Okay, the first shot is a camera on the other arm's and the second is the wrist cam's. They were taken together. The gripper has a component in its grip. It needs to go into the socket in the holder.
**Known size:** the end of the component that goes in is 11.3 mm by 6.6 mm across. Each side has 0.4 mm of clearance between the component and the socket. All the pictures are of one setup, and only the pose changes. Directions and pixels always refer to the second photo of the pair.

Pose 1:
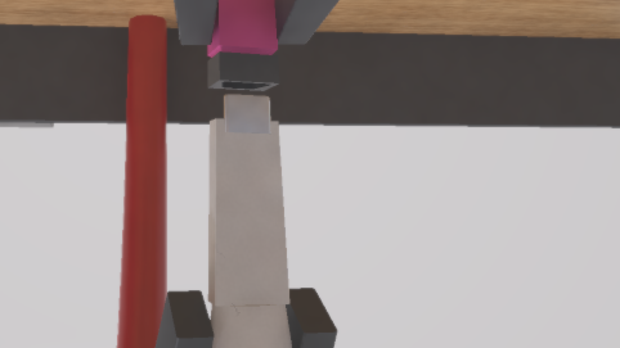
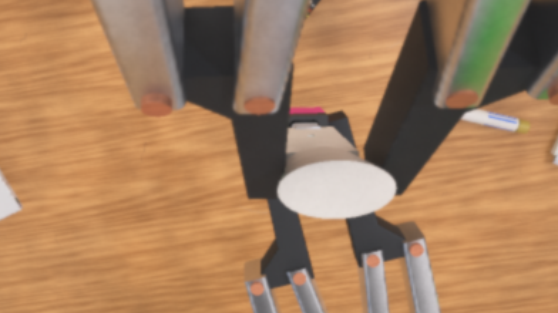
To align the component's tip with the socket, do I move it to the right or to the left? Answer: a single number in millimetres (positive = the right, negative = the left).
0.0
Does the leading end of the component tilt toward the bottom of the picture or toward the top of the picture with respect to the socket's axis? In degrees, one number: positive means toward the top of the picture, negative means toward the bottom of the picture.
0
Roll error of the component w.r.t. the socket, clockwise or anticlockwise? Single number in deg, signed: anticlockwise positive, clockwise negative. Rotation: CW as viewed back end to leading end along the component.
0
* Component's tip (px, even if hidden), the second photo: (305, 133)

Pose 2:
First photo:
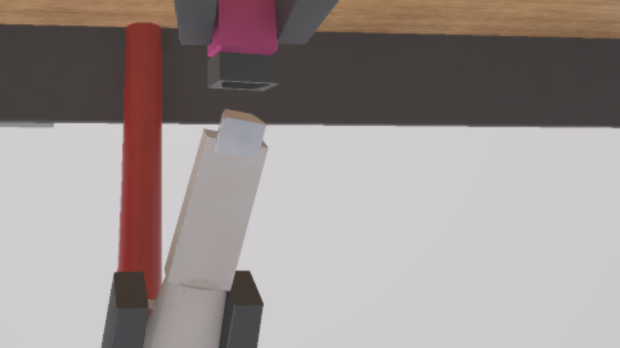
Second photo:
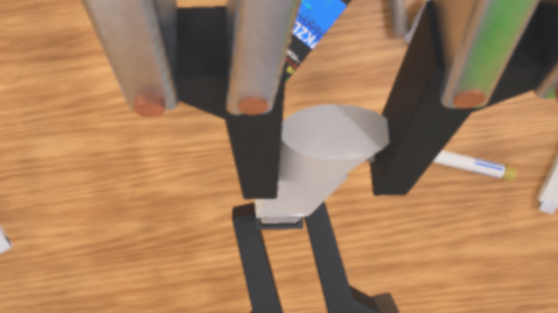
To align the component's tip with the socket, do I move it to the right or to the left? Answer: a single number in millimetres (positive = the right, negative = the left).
0.0
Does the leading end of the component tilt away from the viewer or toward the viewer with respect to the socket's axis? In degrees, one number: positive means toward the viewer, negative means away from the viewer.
-27
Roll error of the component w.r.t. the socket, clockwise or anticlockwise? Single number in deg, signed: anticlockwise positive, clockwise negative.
+1
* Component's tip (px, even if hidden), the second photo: (278, 212)

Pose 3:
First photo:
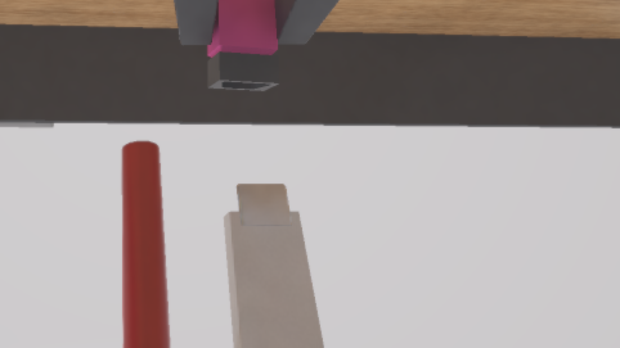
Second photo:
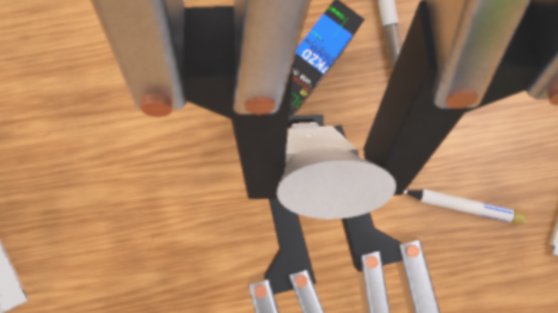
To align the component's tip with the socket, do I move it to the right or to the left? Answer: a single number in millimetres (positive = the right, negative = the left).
+1.1
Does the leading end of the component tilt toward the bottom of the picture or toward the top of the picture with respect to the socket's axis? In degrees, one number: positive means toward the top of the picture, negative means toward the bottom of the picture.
+16
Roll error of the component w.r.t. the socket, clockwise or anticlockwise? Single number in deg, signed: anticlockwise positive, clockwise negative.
+2
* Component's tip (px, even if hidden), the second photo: (304, 133)

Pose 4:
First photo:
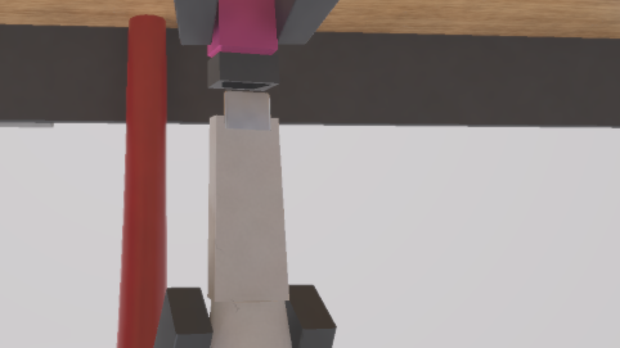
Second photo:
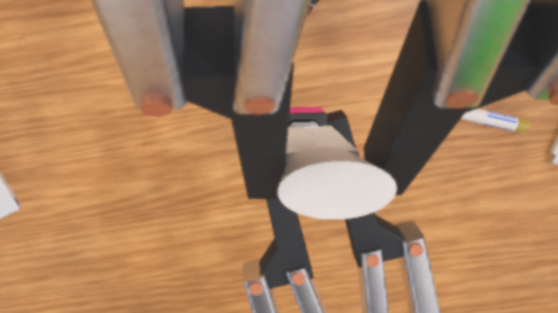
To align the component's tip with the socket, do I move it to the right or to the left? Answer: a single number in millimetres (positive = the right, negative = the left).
0.0
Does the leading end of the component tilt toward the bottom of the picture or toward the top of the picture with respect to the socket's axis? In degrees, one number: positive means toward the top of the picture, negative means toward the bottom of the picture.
0
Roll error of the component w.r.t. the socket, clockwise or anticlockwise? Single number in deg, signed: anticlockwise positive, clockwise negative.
0
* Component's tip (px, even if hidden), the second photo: (303, 132)

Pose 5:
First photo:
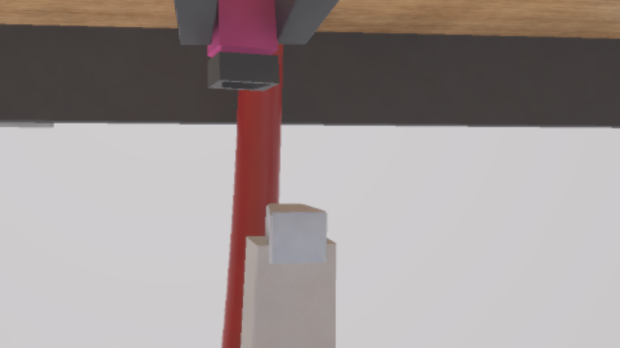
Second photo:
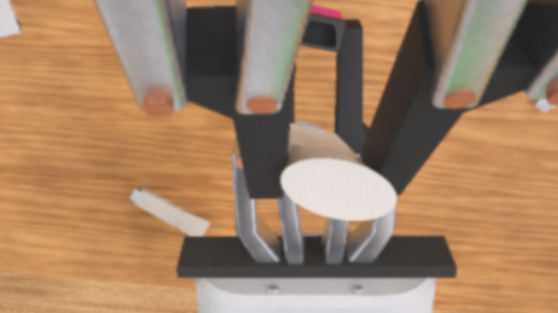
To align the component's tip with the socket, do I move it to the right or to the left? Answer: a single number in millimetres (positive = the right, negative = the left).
+10.6
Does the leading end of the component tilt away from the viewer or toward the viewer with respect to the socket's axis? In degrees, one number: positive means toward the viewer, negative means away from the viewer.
-11
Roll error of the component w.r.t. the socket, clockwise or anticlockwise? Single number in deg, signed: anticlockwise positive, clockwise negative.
-2
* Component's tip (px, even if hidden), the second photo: (306, 133)

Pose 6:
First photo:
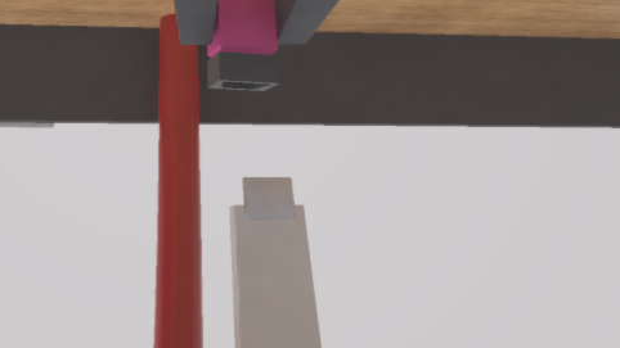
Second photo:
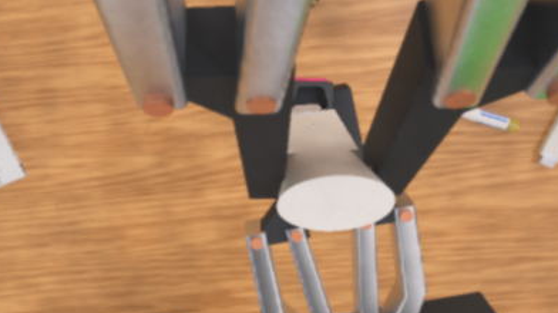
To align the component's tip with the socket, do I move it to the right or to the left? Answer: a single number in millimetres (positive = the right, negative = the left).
+3.3
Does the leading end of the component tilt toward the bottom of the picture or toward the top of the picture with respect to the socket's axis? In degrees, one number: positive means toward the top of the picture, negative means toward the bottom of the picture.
+7
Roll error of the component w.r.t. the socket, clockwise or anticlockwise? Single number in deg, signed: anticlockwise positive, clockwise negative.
+6
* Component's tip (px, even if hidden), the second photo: (306, 115)
